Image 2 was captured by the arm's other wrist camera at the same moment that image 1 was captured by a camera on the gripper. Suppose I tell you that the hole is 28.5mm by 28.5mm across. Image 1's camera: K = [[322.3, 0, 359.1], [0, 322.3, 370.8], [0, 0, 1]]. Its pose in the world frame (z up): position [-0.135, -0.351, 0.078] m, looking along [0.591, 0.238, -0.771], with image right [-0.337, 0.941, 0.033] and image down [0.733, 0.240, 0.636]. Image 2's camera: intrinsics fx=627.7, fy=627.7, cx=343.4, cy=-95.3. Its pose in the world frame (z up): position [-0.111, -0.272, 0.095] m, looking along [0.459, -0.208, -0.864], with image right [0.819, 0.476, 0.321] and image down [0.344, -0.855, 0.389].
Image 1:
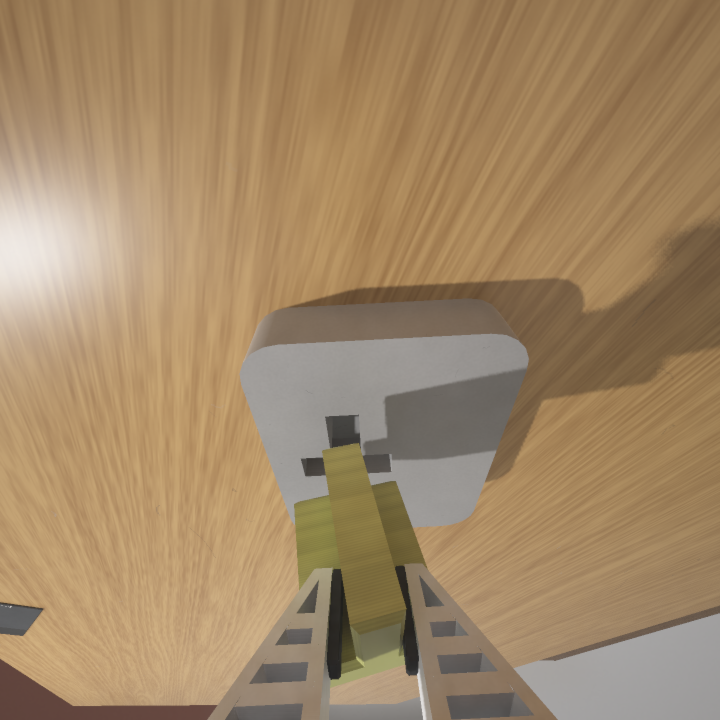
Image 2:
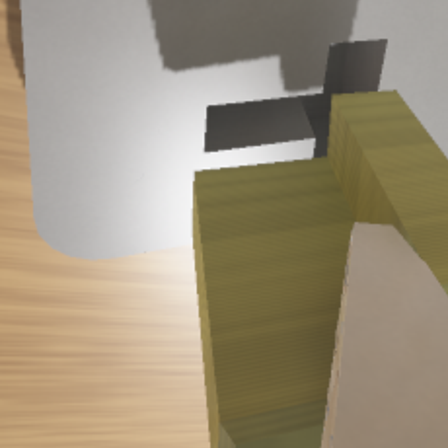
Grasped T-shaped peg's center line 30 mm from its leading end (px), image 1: [371, 609]
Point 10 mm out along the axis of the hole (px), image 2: [310, 164]
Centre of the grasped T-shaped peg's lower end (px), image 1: [344, 478]
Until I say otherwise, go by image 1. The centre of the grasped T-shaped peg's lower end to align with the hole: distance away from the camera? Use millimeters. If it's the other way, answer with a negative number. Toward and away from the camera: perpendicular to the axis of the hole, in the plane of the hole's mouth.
3
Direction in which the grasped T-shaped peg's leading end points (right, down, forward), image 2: [-0.29, -0.21, 0.93]
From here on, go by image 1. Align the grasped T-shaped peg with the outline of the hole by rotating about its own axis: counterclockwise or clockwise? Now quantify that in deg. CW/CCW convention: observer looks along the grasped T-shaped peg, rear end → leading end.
0.0 degrees
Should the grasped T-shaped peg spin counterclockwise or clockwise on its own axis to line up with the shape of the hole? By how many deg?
0.0 degrees
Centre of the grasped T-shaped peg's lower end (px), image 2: [292, 182]
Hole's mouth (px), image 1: [345, 447]
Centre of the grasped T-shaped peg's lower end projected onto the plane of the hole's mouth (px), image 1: [344, 440]
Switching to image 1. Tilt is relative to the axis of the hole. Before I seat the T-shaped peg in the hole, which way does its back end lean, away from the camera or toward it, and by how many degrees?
Toward the camera, by 4.1 degrees.
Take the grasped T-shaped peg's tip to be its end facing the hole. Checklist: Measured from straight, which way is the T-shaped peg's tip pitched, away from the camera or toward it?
The tip is pitched 4.1° away from the camera.
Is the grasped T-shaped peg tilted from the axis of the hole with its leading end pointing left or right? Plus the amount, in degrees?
Left, 10.5 degrees
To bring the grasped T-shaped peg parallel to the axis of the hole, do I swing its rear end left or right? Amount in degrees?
Left, 10.5 degrees
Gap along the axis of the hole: 13 mm
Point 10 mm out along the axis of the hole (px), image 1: [345, 477]
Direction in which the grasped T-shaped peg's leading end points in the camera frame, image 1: [-0.22, -0.57, 0.79]
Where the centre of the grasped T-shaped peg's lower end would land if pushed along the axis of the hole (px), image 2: [273, 122]
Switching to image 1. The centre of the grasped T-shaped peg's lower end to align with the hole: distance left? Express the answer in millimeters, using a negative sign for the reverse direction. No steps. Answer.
0
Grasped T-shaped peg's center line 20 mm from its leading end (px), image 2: [329, 292]
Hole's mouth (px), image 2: [294, 119]
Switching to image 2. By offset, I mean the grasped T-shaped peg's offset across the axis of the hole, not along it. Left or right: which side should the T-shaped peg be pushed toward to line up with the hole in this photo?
right
